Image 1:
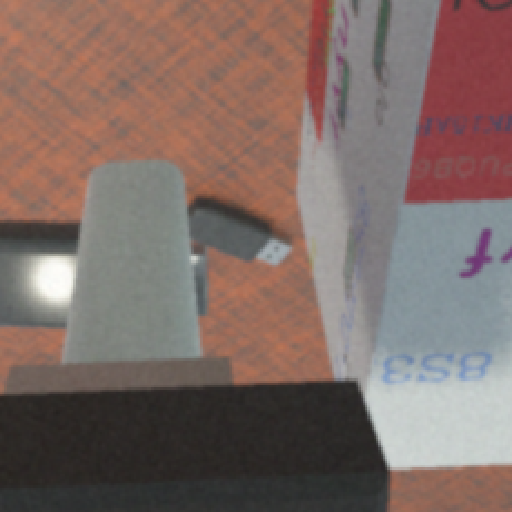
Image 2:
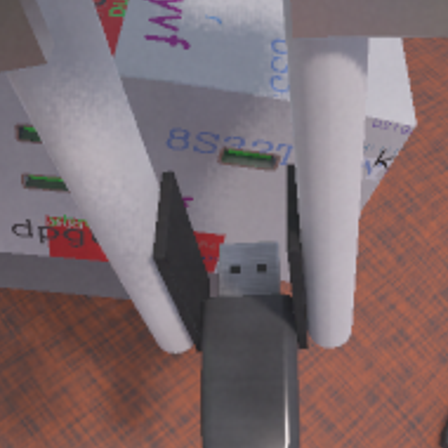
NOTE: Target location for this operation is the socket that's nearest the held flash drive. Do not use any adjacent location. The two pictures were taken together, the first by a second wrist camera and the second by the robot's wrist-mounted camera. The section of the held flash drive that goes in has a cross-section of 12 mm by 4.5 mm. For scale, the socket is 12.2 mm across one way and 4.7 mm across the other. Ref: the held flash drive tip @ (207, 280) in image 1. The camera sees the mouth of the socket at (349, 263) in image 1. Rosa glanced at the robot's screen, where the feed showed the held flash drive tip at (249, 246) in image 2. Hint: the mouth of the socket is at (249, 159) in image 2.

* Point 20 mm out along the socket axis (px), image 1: (234, 268)
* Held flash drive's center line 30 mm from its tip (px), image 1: (38, 274)
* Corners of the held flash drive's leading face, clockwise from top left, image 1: (208, 242), (209, 303), (207, 317), (205, 254)
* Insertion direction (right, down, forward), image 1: [1.00, -0.04, 0.00]
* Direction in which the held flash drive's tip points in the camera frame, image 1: [0.99, 0.02, -0.15]
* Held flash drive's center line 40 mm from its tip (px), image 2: (251, 445)
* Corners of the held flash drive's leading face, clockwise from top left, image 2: (218, 243), (278, 240), (279, 249), (222, 252)
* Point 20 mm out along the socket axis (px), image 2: (246, 232)
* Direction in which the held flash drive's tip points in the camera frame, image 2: [-0.03, -0.97, 0.23]
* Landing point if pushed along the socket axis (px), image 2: (252, 153)
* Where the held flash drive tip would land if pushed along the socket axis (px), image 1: (351, 273)
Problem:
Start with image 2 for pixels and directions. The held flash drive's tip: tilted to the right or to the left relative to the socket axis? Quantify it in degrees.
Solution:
Left, 1 degree
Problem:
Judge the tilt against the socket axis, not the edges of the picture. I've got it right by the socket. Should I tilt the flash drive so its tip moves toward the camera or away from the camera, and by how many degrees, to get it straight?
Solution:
Tip away from the camera, 9°
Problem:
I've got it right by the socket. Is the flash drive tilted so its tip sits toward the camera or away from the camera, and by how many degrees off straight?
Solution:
Tip toward the camera, 9°
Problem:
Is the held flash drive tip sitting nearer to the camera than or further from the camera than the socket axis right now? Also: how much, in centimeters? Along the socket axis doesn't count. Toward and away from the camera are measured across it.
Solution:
Nearer, 0.22 cm
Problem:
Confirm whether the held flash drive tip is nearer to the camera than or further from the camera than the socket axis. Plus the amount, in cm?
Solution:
Nearer, 0.22 cm
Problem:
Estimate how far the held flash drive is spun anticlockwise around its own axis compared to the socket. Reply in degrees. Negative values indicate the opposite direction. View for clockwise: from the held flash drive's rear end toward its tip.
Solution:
18
